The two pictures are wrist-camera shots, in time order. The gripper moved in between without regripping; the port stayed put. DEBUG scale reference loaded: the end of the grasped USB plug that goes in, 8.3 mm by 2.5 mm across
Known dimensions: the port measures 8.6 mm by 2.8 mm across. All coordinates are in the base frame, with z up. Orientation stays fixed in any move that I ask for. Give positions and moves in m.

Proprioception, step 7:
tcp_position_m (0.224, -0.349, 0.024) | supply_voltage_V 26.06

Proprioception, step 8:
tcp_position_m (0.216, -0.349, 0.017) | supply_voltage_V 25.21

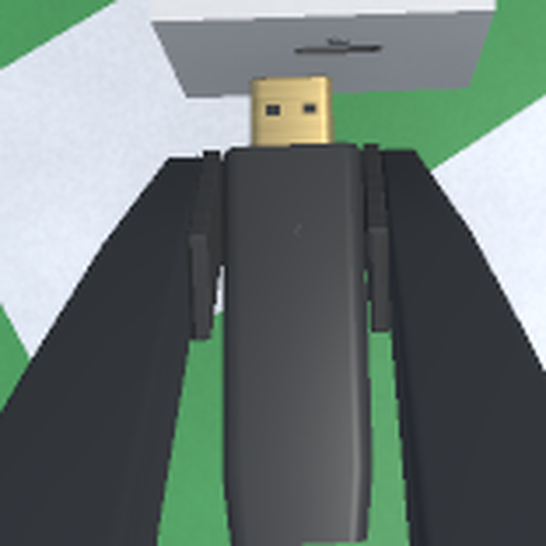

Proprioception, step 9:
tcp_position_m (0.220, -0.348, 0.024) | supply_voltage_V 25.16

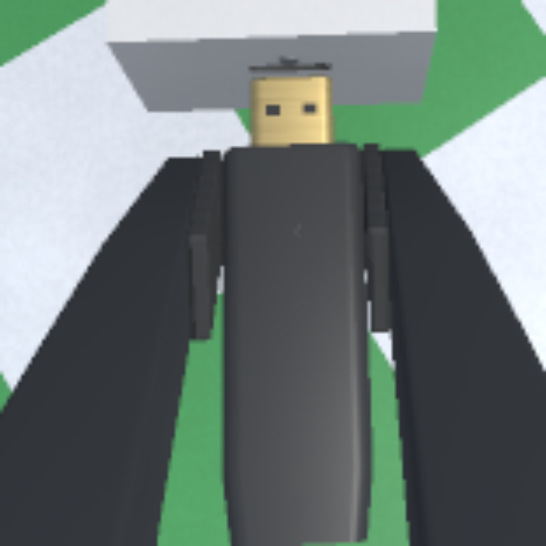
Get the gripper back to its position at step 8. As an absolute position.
(0.216, -0.349, 0.017)
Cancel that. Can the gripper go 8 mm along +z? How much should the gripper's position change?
(0.000, 0.000, 0.008)
